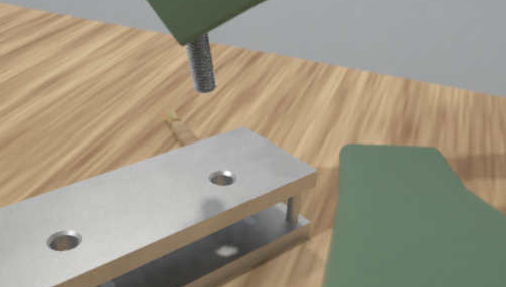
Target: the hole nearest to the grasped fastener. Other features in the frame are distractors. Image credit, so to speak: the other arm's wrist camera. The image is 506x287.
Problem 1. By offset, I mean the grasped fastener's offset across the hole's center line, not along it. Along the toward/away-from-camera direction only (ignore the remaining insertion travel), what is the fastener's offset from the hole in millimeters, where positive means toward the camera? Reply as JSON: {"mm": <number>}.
{"mm": -3.7}

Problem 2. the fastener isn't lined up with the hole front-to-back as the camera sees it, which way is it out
back, away from the camera

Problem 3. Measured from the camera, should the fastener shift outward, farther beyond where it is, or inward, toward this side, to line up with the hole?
Inward

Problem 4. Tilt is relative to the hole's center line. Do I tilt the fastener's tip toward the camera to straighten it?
Yes.

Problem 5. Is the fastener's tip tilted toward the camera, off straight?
No.

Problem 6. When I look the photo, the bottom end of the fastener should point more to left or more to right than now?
left

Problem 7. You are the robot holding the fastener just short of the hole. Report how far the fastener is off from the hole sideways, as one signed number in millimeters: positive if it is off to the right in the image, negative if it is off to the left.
-7.4 mm
